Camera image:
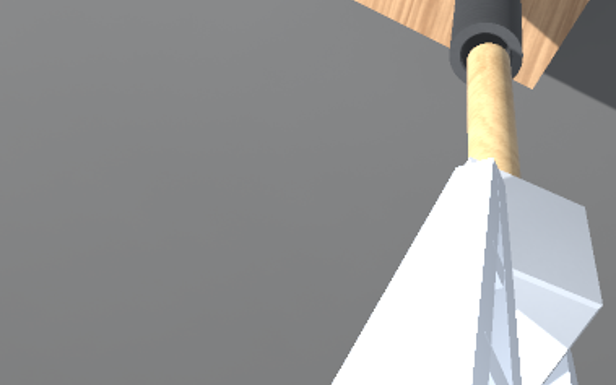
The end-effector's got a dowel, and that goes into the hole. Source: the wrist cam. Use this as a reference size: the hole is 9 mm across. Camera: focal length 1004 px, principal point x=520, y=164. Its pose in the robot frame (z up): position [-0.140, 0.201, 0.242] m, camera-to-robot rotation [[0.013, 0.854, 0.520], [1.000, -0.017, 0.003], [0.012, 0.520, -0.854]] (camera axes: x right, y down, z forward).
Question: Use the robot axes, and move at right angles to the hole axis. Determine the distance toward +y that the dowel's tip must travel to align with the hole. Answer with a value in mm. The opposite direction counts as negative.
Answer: -0.5
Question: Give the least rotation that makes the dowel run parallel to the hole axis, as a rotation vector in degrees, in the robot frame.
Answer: [2, -1, 0]
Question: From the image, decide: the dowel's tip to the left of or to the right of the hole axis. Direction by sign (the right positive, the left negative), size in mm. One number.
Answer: 0.5
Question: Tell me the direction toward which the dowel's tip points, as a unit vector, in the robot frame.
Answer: [-0.01, -0.04, -1.00]
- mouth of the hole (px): x=486, y=56
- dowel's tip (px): x=488, y=62
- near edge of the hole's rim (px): x=486, y=34
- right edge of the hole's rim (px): x=510, y=57
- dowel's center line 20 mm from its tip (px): x=491, y=116
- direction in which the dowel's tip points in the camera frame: [-0.05, -0.53, 0.85]
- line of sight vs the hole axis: 25°
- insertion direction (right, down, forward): [-0.01, -0.52, 0.85]
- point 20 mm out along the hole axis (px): x=484, y=107
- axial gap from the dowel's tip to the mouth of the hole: 3.5 mm
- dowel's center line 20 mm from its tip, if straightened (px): x=486, y=115
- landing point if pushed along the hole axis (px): x=488, y=54
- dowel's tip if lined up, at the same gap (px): x=485, y=64
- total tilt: 2°
